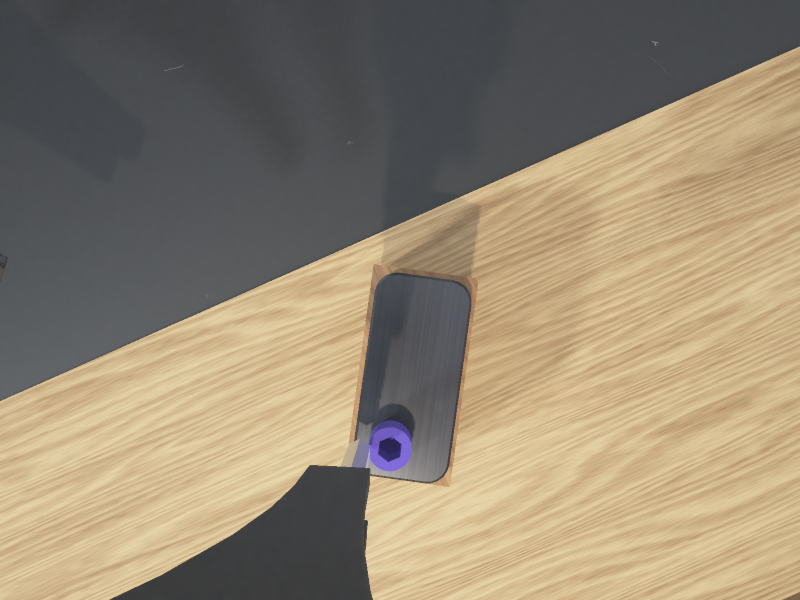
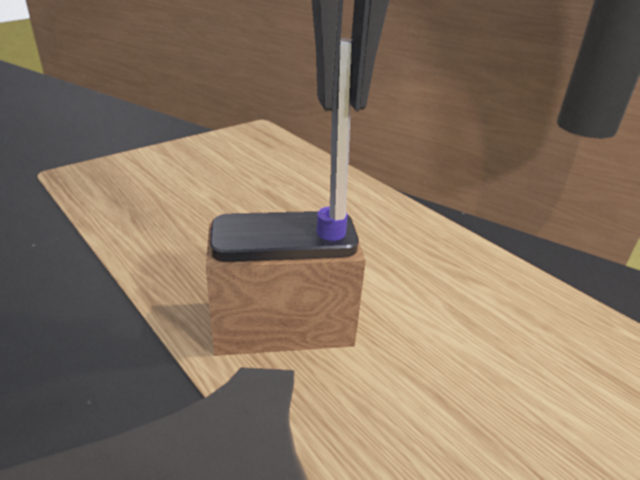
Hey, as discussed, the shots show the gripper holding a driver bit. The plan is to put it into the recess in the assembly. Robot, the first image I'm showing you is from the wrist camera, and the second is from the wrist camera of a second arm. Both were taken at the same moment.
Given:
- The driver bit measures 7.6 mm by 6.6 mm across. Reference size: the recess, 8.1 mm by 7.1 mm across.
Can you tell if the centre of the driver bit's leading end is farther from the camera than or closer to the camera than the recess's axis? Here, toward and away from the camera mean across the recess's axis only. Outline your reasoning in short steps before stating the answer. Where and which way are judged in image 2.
Image 2: tip at [337, 216], recess at [332, 213]
Image 1: tip at [359, 450], recess at [389, 449]
Let g be the gap along the axis, d the offset away from image 2's camera, and s the offset to the right in image 2
s ≈ 2.4 mm
In image 2 it looks -1.0 mm out along the axis: 0.86 g + 0.52 d = -1.0
In image 1 it looks -9.3 mm across the axis (right is positive): 0.96 d - 0.27 s = -9.3
Solving: g = 4.3 mm, d = -9.0 mm
=> Closer
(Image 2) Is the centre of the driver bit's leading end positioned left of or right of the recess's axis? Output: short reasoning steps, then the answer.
Tip at [337, 216], recess at [332, 213]
Gap along the axis ≈ 4.3 mm
Pushed straight in, it lands at [336, 224]
Its miss has a component of 5.3 px right
Scale that way ≈ 2.2 px/mm
Offset = 5.3 / 2.2 = 2.4 mm
=> Right
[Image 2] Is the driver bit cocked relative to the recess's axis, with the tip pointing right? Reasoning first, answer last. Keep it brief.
Tip at [337, 216]
50 mm back along its center line: [341, 106]
If it were straight, that would be at [346, 106]
The difference has a component of 5.3 px left
At about 2.6 px/mm, that's 5.3 / 2.6 = 2.0 mm
Its rear end leans asin(2.0 / 50) = 2° that way, so its tip points right
=> Yes
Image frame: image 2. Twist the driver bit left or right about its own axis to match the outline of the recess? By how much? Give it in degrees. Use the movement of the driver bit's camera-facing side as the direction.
5° left
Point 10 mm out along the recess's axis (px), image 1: [389, 458]
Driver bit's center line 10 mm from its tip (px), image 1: [357, 458]
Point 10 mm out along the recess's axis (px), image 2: [333, 194]
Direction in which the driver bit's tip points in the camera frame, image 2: [-0.01, 0.82, 0.57]
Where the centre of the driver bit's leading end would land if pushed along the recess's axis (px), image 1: [360, 446]
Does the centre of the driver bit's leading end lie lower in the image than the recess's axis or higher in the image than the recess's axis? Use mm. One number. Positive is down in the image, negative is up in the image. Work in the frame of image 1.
-0.7
